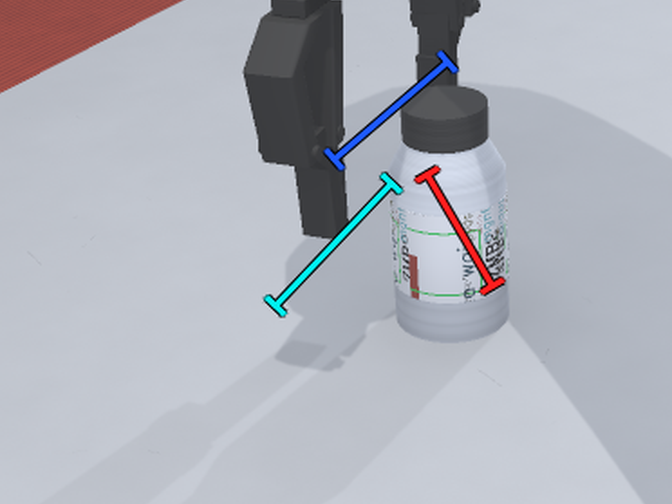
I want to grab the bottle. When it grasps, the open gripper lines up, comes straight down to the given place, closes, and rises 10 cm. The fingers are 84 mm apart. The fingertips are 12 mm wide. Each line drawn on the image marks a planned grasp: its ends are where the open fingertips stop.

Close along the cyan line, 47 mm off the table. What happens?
A finger hits the bottle on the way in.
